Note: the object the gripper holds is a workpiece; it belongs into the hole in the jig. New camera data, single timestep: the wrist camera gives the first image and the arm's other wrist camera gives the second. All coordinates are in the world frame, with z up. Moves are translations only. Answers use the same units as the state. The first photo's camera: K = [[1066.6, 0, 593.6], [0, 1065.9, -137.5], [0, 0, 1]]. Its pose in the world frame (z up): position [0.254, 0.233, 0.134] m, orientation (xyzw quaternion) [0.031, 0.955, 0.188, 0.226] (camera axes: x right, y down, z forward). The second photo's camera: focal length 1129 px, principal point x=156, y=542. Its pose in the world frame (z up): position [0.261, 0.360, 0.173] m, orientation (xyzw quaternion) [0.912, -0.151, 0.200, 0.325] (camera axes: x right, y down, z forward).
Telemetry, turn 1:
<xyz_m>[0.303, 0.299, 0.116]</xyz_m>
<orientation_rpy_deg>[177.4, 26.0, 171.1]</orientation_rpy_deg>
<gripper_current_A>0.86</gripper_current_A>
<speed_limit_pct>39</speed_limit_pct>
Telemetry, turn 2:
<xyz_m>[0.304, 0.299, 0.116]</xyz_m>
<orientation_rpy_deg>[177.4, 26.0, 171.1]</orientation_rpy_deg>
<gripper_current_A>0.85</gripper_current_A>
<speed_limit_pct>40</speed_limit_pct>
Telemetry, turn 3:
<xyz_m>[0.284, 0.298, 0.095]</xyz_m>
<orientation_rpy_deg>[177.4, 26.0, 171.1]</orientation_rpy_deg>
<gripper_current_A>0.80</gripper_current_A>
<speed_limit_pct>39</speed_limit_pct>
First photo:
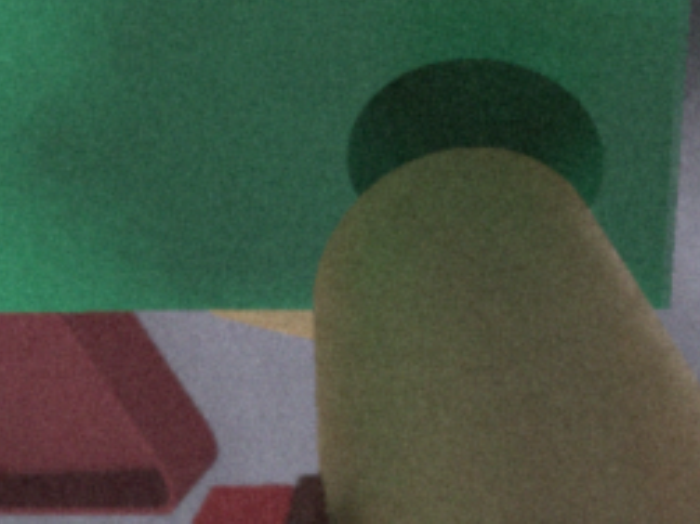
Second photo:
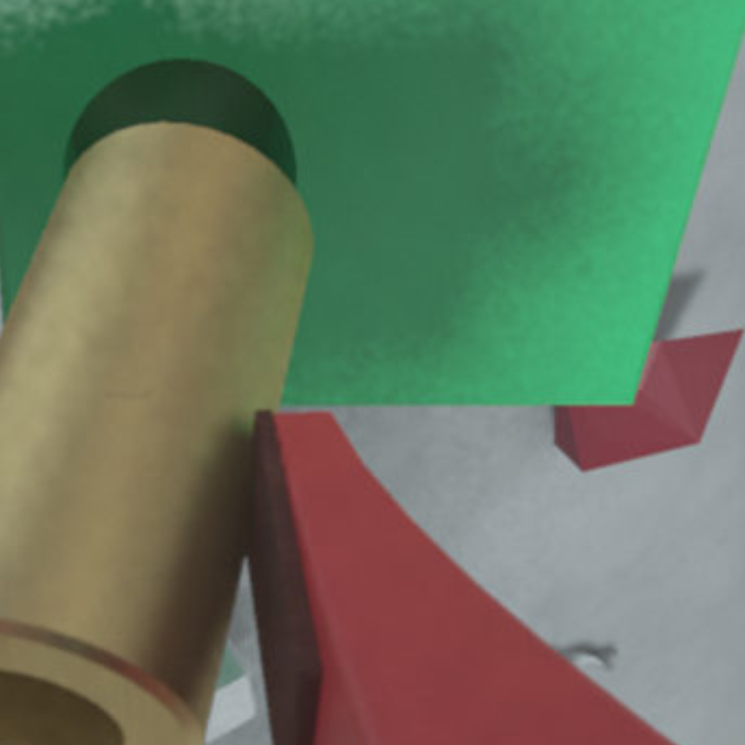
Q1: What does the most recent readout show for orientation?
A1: [177.4, 26.0, 171.1]
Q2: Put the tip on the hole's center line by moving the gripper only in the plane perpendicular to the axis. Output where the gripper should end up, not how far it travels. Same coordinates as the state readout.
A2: [0.284, 0.298, 0.095]
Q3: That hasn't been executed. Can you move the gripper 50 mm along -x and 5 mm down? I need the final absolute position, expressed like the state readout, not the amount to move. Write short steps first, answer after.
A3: Now at [0.284, 0.298, 0.095]
Move by [-0.050, 0.000, -0.005]
x: 0.284 - 0.050 = 0.234
y: 0.298 + 0.000 = 0.298
z: 0.095 - 0.005 = 0.090
Answer: [0.234, 0.298, 0.090]
